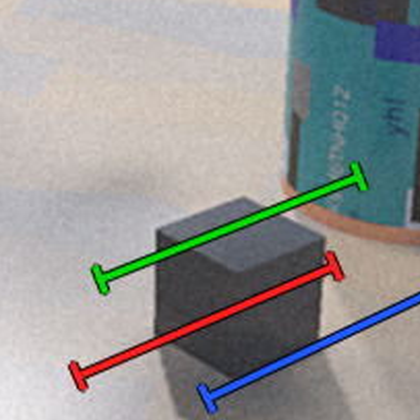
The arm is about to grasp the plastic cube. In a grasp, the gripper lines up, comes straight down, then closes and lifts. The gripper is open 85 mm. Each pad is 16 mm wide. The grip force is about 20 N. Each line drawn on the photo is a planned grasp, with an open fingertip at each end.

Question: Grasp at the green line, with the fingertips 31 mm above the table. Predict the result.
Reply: The fingers miss it, and close on air.
